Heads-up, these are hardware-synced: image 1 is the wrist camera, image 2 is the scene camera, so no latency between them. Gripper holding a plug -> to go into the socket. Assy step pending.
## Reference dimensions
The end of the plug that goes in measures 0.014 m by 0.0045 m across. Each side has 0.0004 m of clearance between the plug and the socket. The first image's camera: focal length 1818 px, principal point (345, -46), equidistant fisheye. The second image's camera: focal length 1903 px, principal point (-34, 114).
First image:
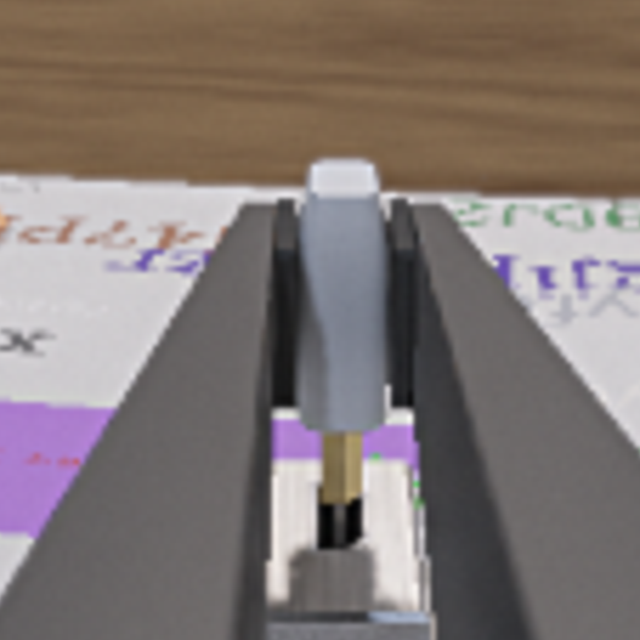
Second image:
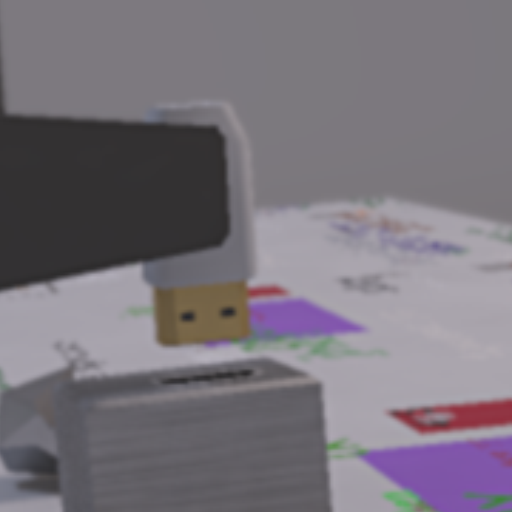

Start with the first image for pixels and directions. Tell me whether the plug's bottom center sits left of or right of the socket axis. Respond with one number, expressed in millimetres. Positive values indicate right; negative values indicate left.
0.0
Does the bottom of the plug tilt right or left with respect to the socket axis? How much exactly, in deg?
0 deg
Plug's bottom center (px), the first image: (340, 474)
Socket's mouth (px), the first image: (339, 516)
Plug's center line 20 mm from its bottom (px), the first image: (342, 310)
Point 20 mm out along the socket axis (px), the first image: (341, 356)
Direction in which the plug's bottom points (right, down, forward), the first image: [-0.01, 0.98, 0.20]
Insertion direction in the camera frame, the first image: [-0.01, 0.98, 0.20]
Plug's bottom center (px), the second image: (205, 341)
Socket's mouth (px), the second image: (209, 377)
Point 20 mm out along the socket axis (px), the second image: (198, 243)
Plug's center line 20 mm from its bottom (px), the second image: (195, 207)
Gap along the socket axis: 5.5 mm
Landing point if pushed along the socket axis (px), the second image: (208, 377)
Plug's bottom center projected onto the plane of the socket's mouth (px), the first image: (339, 516)
